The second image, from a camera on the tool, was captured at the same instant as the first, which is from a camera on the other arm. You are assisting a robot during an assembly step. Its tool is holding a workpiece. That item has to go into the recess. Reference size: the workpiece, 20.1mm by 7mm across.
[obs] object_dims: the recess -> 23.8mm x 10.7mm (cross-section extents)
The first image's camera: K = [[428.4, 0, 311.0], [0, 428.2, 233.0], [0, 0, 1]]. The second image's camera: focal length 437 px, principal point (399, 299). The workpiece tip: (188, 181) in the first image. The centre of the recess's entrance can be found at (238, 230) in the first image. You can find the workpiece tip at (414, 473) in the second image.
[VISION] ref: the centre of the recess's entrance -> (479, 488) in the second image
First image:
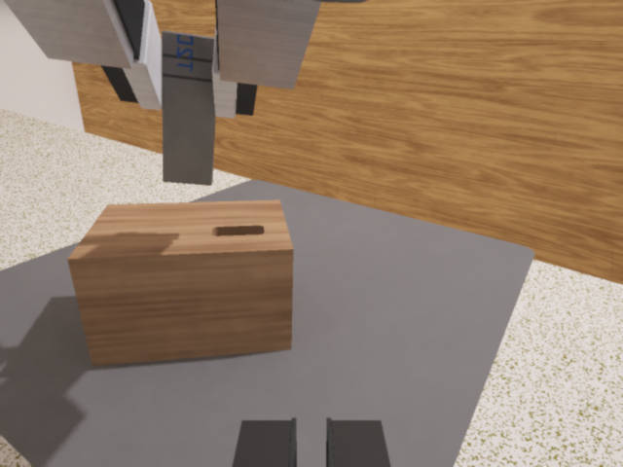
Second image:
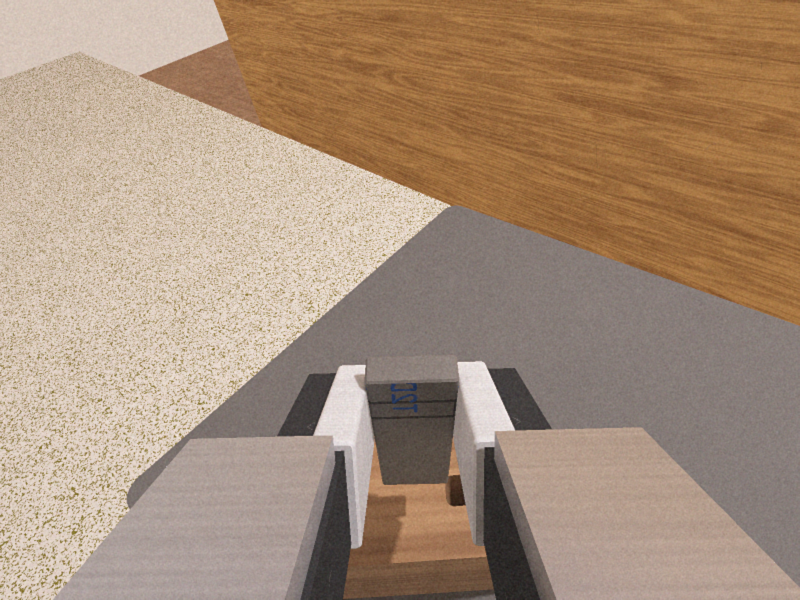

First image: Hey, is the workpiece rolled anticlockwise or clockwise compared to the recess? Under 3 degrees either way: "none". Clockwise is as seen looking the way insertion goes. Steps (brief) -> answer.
Across its tip, its midline runs from (164, 179) to (211, 183)
Matched to the recess, that would run from (164, 180) to (211, 183)
So it's rolled about 1° clockwise
Answer: none
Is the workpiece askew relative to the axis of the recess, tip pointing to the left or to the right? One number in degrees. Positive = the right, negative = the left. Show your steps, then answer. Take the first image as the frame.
Tip at (188, 181)
50 mm back along its center line: (190, 55)
If it were straight, that would be at (176, 54)
The difference has a component of 13.8 px to the right
At about 2.75 px/mm, that's 13.8 / 2.75 = 5.0 mm
Its upper end leans asin(5.0 / 50) = 6° that way, so its tip points to the left
Answer: -6
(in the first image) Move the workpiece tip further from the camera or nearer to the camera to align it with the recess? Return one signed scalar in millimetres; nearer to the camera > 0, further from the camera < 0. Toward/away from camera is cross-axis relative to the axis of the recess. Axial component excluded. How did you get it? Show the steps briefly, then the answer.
The first image: tip at (188, 181), recess at (238, 230)
The second image: tip at (414, 473), recess at (479, 488)
Let g be the gap along the axis, d the offset away from the first image's camera, and s the offset to the right in the first image
s ≈ -20.2 mm
In the first image it looks 21.6 mm out along the axis: 0.91 g + 0.41 d + 0.02 s = 21.6
In the second image it looks 3.3 mm out along the axis: 0.33 g + 0.92 d + 0.18 s = 3.3
Solving: g = 24.8 mm, d = -1.4 mm
Answer: -1.4
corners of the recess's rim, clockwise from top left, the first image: (212, 226), (263, 225), (264, 234), (211, 236)
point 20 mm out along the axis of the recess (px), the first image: (236, 189)
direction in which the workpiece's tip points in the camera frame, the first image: [-0.13, 0.91, 0.40]
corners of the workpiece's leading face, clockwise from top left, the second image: (384, 464), (444, 462), (446, 482), (383, 484)
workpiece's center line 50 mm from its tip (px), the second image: (412, 386)
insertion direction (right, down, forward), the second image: [0.14, 0.68, 0.72]
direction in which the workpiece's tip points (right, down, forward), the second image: [0.04, 0.68, 0.73]
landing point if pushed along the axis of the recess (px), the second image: (422, 500)
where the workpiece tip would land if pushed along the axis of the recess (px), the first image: (193, 234)
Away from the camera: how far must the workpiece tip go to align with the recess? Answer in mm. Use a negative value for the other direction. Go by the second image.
1.7
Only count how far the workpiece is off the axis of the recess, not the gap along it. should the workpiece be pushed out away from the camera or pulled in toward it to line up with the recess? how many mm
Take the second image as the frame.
pushed out away from the camera, 1.7 mm
